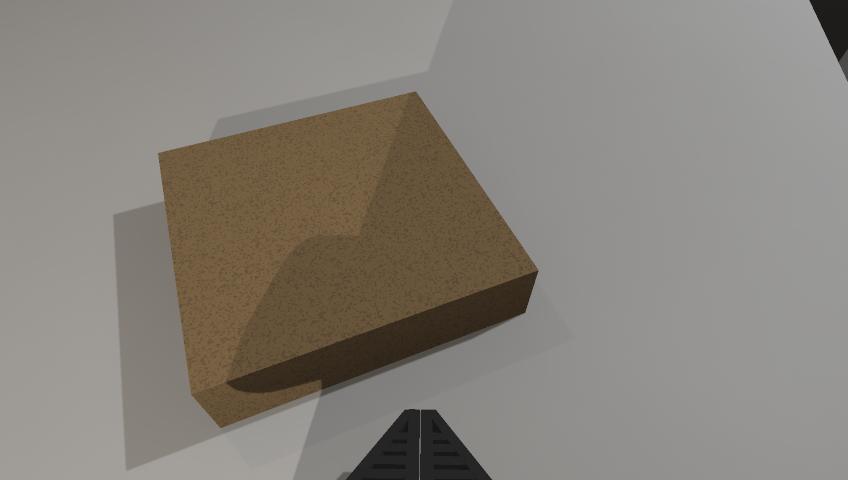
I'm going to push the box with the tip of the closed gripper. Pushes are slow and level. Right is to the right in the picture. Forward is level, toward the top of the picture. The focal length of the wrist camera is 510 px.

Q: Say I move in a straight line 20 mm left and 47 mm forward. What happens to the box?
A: It slides along with almost no turn.

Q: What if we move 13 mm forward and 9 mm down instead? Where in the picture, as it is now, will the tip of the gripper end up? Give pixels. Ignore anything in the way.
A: [420, 394]

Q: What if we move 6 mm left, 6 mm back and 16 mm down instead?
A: [401, 459]
